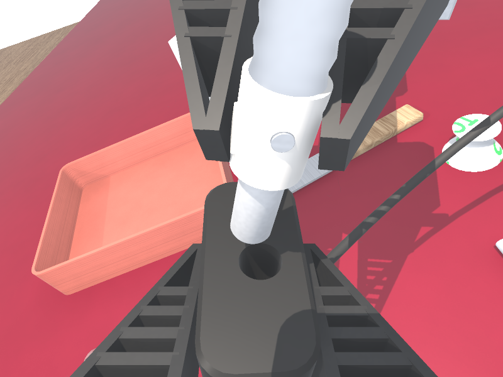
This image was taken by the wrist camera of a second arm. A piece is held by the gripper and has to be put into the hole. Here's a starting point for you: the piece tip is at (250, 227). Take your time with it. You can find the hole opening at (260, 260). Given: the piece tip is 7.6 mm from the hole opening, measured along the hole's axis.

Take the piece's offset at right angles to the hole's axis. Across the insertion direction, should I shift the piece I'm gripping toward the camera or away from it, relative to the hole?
I should shift it toward the camera.
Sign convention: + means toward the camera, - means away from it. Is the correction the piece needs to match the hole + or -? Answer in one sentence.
The correction is +.
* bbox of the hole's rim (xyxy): [238, 243, 282, 279]
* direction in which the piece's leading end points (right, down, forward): [-0.16, 0.69, 0.71]
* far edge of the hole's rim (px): (260, 243)
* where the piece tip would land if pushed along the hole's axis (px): (250, 254)
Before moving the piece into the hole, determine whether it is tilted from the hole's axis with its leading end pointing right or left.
left
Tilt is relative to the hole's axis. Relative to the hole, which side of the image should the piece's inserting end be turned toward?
Right
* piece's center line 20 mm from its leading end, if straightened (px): (250, 125)
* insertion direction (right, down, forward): [-0.01, 0.71, 0.70]
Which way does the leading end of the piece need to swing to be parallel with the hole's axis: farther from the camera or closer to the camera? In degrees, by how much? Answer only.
1° closer
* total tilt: 9°
